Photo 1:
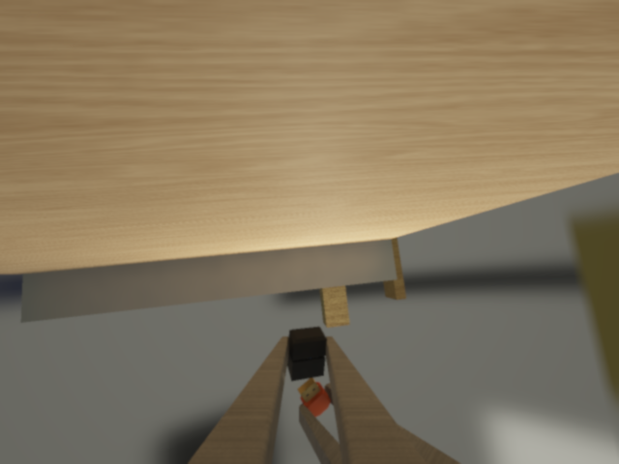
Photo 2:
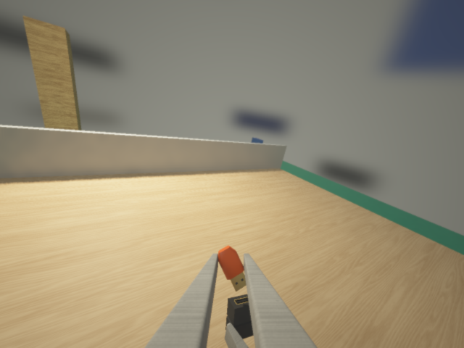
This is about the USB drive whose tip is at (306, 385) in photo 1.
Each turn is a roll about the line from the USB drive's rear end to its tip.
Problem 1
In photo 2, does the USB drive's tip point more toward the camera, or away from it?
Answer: Away

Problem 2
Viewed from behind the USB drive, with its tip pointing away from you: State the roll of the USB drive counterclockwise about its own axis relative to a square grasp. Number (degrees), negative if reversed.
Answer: 12
